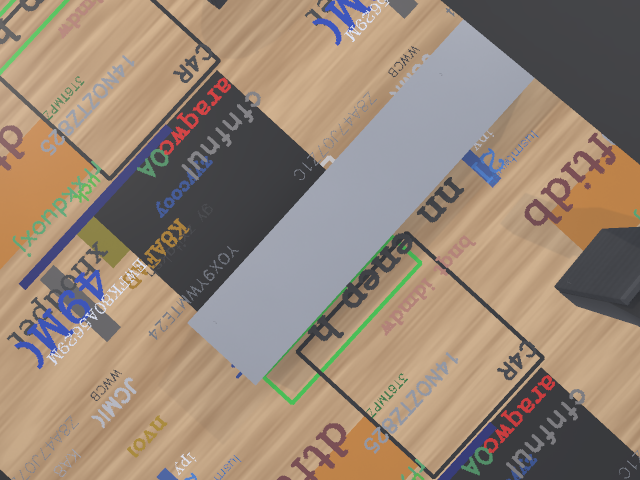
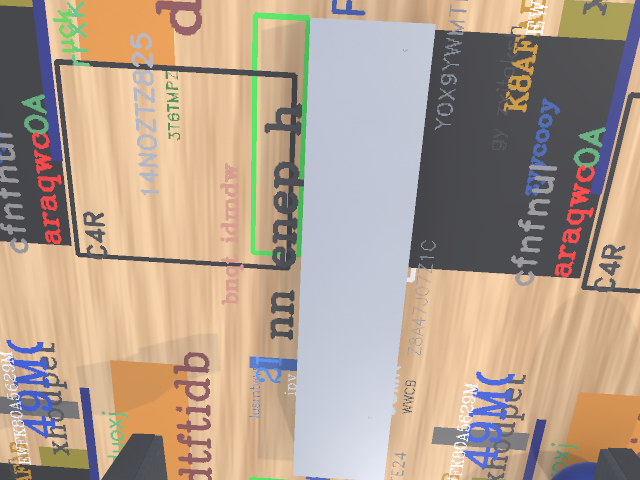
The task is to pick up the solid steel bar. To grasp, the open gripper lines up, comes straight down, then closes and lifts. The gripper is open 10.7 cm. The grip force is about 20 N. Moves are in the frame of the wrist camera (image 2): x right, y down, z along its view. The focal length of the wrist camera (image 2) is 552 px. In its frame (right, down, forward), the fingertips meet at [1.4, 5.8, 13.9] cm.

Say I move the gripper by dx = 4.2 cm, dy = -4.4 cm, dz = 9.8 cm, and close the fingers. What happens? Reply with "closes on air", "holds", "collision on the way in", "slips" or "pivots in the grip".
collision on the way in

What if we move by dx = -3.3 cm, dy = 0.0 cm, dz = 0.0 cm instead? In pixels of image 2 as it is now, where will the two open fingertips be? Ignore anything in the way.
[38, 464] and [461, 477]

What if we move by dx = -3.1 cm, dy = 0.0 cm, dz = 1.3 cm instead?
[70, 445] and [456, 457]

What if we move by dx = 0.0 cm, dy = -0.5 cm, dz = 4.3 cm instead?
[202, 397] and [527, 406]

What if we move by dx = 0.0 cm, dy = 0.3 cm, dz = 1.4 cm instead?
[180, 454] and [566, 466]
